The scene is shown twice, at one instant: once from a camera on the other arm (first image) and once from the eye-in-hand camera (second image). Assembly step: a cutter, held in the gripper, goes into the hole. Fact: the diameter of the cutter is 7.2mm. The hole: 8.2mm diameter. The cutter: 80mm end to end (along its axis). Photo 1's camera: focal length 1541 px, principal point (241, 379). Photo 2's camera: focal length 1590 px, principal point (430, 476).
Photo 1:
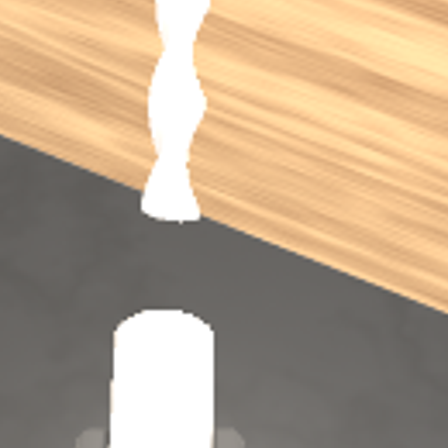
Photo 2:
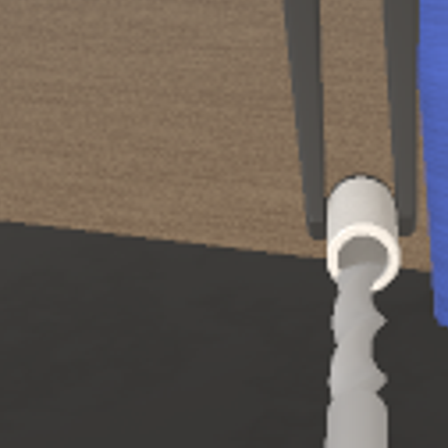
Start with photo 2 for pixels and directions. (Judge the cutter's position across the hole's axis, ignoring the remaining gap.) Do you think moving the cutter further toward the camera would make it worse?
Yes

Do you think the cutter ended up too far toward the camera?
Yes

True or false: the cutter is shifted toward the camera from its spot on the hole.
True
